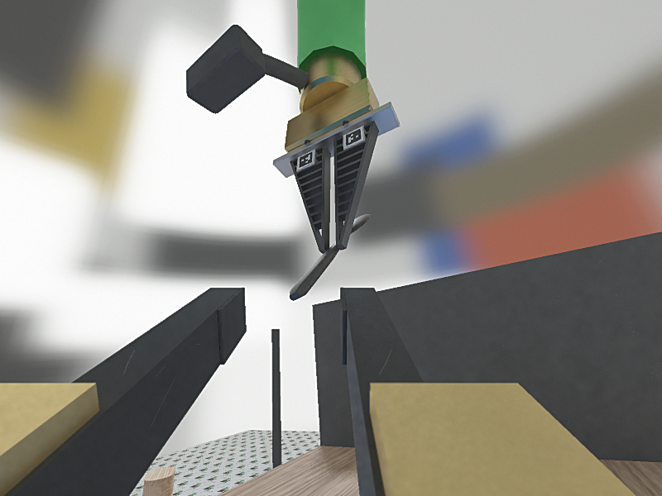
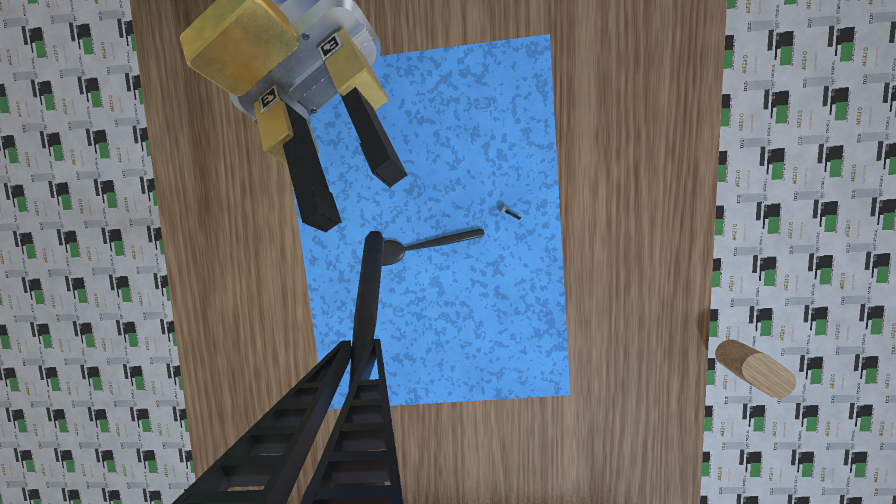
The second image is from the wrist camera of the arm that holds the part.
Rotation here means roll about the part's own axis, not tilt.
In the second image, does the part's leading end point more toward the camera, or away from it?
Away
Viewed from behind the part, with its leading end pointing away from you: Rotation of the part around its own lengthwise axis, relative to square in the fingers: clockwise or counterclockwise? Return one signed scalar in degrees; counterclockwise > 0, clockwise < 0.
-10
